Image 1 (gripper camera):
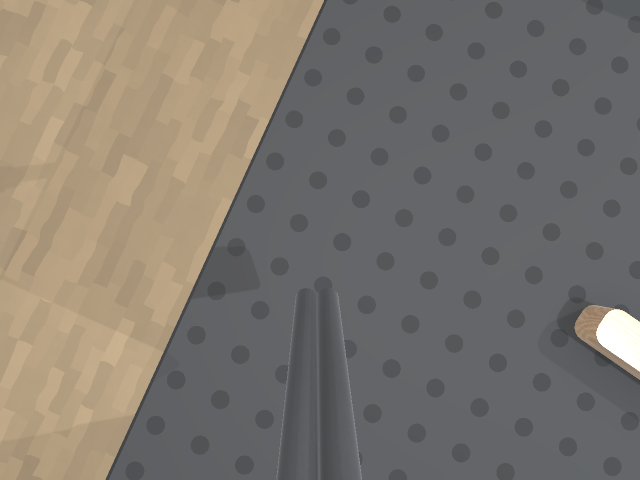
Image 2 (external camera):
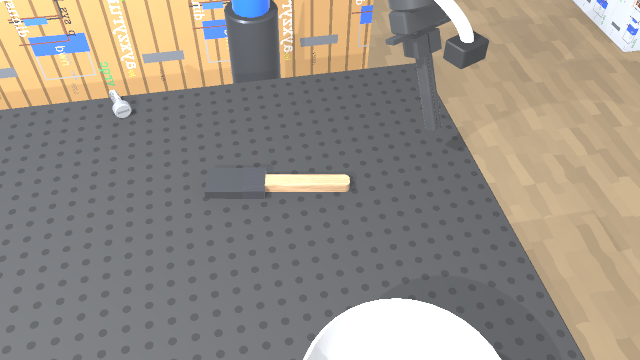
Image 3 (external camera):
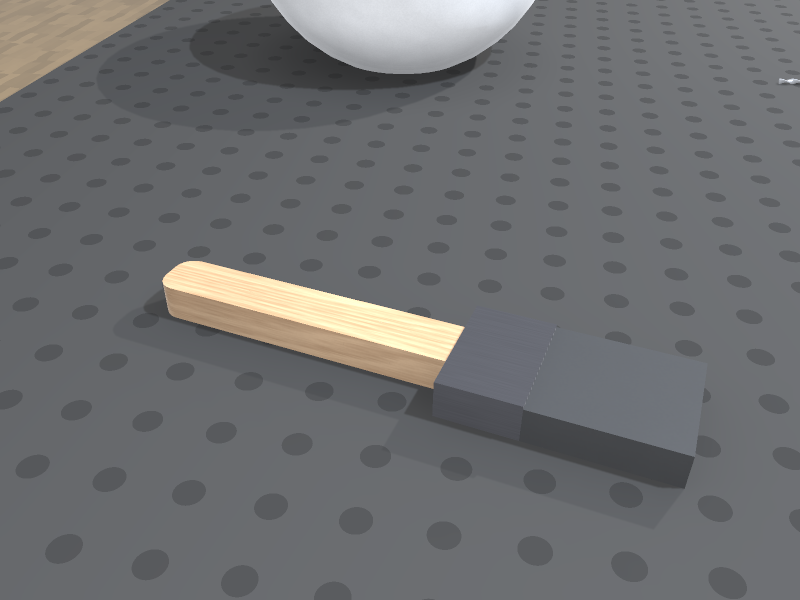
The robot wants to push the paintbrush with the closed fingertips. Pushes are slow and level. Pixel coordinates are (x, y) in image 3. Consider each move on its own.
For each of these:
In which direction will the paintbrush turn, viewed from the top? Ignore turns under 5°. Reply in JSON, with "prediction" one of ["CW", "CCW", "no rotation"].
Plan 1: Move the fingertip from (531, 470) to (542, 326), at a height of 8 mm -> {"prediction": "CCW"}
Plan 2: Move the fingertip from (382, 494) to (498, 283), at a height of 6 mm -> {"prediction": "CCW"}
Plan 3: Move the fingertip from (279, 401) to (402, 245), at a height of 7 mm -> {"prediction": "CW"}
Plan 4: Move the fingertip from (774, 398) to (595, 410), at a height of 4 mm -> {"prediction": "CW"}
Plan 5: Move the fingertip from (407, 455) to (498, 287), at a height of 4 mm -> {"prediction": "CCW"}
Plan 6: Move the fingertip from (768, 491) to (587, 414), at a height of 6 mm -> {"prediction": "no rotation"}
